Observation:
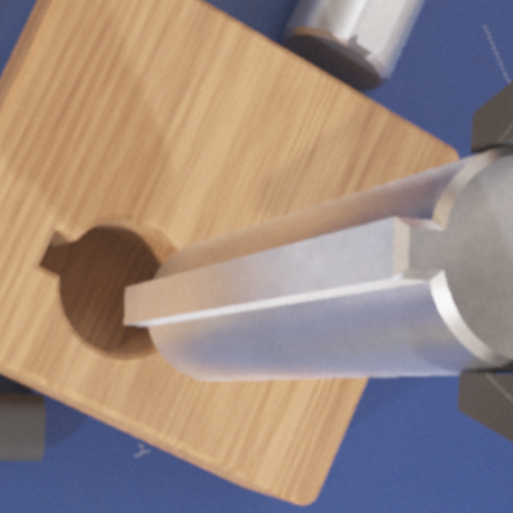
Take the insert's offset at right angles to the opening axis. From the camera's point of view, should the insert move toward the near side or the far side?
Toward the near side.
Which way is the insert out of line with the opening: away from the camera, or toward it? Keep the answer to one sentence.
It is out of line away from the camera.
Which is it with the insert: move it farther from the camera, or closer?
Move it closer to the camera, 9.8 mm.
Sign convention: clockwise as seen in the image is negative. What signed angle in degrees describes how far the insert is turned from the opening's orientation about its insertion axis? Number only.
22
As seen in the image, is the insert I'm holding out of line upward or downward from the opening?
downward
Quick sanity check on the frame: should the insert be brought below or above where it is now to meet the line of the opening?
Above
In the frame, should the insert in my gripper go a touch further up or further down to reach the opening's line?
up
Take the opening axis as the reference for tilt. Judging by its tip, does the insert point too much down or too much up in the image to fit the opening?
down
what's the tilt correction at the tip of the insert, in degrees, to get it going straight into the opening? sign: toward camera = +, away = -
-2°
